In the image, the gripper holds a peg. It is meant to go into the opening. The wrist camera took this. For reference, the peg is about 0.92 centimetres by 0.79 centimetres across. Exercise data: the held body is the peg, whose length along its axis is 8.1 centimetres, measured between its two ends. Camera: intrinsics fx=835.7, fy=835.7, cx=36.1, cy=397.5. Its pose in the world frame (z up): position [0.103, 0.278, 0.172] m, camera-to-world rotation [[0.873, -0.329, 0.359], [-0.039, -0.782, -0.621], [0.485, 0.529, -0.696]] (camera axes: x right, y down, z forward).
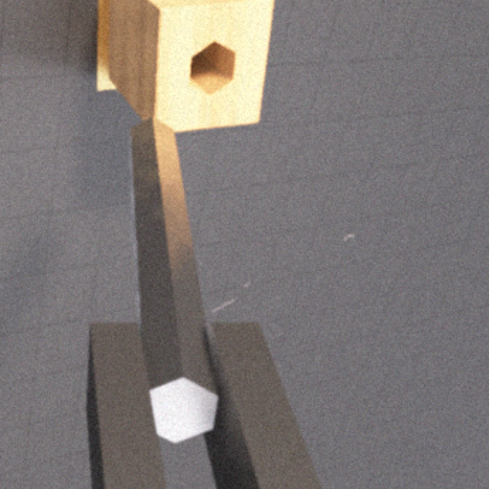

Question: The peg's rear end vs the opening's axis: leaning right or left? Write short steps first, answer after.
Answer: Tip at (150, 140)
50 mm back along its center line: (164, 272)
If it were straight, that would be at (255, 270)
The difference has a component of 86.9 px left
At about 6.82 px/mm, that's 86.9 / 6.82 = 12.7 mm
Its rear end leans asin(12.7 / 50) = 15° that way, so its tip points right
So: Left
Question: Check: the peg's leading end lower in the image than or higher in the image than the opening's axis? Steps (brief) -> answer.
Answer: Tip at (150, 140), opening at (212, 69)
Gap along the axis ≈ 14.0 mm
Pushed straight in, it lands at (130, 114)
Its miss has a component of 40.7 px toward the bottom of the picture
Scale that way ≈ 5.13 px/mm
Offset = 40.7 / 5.13 = 7.9 mm
So: Lower
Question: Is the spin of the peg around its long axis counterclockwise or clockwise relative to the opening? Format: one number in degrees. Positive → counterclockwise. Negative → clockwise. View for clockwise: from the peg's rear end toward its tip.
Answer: -2
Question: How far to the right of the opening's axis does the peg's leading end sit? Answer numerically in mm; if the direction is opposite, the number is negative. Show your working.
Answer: Tip at (150, 140), opening at (212, 69)
Gap along the axis ≈ 14.0 mm
Pushed straight in, it lands at (130, 114)
Its miss has a component of 78.4 px left
Scale that way ≈ 4.84 px/mm
Offset = 78.4 / 4.84 = 16.2 mm
So: -16.2
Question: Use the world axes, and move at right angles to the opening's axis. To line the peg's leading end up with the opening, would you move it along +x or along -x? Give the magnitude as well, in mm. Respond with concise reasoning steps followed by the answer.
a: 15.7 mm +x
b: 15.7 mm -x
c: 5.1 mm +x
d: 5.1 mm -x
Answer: Move right ≈ 16.2 mm, along [0.95, -0.04, 0.31]
Move toward the bottom of the picture ≈ -7.9 mm, along [-0.04, -1.00, -0.01]
x: 16.2 × 0.95 + -7.9 × -0.04 = 15.7 mm
So: a
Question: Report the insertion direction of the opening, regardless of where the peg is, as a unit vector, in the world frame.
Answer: [0.31, 0.00, -0.95]
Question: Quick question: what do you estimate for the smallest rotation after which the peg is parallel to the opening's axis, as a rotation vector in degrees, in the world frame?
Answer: [1, 15, 0]
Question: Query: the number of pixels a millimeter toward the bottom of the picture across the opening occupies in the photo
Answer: 5.3
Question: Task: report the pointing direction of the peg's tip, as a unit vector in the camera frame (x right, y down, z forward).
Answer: [0.07, -0.61, 0.79]
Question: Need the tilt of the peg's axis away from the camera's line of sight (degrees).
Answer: 21
